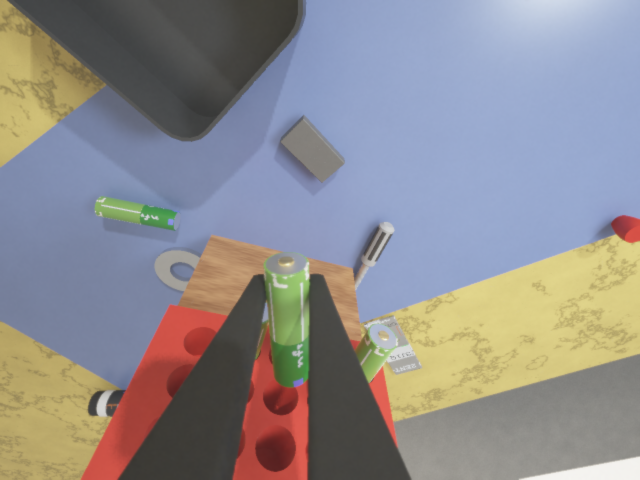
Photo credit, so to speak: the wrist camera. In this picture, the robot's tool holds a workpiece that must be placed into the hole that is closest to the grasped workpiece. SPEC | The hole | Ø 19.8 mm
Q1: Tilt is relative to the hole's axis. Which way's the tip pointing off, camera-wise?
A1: Toward the camera.

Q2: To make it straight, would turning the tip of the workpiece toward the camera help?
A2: No

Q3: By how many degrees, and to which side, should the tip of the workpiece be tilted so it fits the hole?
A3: 18° to the left

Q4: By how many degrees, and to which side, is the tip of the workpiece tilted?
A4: 18° to the right
